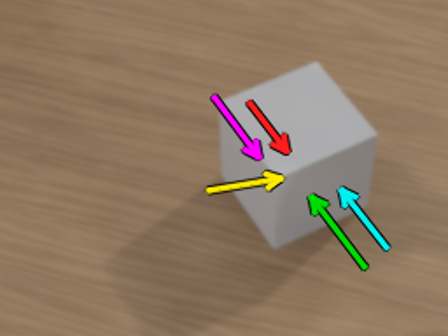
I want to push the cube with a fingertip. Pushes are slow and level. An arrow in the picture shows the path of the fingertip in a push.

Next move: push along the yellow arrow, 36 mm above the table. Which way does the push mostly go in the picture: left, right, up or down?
right

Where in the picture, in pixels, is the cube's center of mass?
(295, 155)

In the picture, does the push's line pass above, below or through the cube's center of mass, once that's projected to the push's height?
Below it

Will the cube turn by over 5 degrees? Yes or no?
Yes
